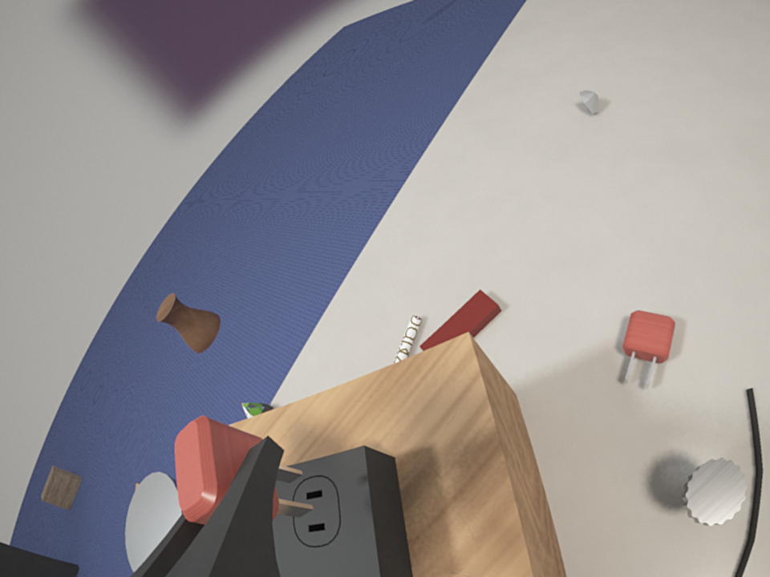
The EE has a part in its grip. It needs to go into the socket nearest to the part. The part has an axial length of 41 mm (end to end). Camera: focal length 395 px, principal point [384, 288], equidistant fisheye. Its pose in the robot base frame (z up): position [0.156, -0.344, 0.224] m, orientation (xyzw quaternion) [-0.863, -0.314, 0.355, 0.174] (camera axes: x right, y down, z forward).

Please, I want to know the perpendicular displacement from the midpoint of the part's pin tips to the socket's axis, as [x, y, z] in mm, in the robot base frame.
[-3.6, -9.9, 0.0]

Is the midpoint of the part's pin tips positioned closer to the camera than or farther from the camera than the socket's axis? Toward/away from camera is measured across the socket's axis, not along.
closer

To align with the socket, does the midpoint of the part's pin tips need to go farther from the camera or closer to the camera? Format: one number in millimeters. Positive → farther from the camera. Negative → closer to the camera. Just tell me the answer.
9.3

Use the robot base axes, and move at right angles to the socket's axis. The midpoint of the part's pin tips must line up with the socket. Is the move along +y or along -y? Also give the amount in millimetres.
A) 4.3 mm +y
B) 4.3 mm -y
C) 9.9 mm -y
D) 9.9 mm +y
C

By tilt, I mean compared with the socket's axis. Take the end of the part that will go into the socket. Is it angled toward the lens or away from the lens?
Toward the lens

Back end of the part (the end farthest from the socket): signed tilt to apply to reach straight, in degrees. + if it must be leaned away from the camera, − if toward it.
-4°

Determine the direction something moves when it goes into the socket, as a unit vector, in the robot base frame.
[0.00, 0.00, -1.00]

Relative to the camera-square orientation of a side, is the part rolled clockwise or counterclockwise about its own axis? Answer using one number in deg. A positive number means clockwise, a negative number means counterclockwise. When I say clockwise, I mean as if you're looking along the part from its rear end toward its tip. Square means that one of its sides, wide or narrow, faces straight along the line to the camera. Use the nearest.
-35

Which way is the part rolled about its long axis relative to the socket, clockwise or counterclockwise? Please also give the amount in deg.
18 deg counterclockwise

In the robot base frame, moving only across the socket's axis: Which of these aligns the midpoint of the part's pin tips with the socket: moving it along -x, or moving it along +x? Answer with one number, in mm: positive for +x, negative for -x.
-3.6
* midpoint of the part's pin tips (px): [301, 494]
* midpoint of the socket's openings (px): [315, 511]
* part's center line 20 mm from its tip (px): [251, 482]
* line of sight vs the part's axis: 46 deg
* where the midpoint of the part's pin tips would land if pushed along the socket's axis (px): [337, 501]
